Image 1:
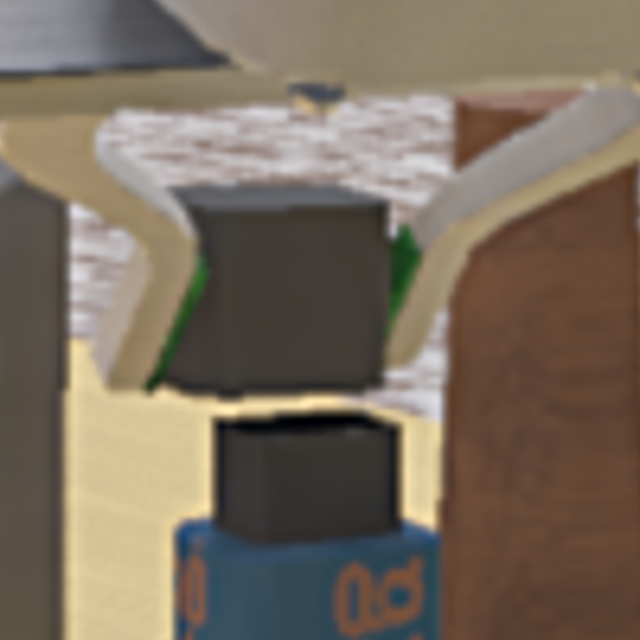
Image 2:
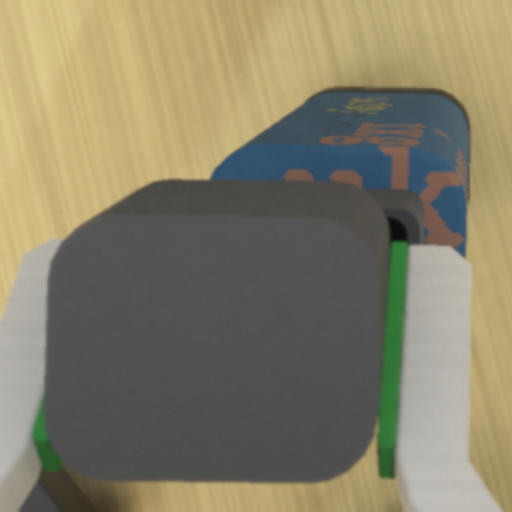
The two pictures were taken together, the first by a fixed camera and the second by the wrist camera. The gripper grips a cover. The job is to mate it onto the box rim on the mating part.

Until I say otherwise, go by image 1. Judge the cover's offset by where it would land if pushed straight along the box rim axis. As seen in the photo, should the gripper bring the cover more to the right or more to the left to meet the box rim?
It should bring it more to the right.
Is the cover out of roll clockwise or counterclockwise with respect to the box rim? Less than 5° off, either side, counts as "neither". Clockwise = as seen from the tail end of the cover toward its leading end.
neither
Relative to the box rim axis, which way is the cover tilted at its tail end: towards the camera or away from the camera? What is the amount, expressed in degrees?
away, 1°
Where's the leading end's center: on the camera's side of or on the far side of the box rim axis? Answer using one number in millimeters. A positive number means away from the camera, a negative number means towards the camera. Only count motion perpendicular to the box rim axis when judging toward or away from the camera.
-2
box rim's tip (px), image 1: (307, 421)
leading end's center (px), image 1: (262, 384)
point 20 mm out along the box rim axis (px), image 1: (308, 210)
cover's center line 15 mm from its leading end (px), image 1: (266, 224)
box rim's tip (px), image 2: (319, 279)
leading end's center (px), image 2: (251, 288)
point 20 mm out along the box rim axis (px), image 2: (284, 346)
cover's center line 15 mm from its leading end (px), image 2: (219, 337)
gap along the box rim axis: 4 mm
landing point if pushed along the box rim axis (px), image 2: (259, 277)
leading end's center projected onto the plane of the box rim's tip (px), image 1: (261, 425)
